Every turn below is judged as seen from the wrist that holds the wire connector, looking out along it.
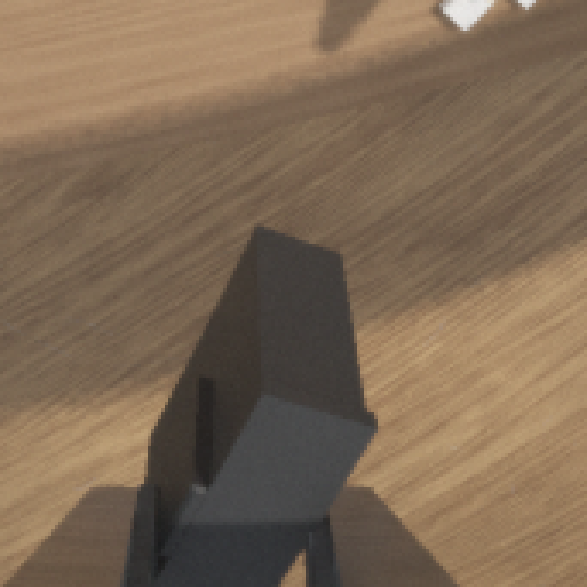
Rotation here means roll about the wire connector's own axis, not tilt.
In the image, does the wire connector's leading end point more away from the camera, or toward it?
Away

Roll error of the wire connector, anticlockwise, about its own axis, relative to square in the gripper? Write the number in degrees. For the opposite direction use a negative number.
-22.7

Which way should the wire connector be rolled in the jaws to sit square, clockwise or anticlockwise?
Anticlockwise
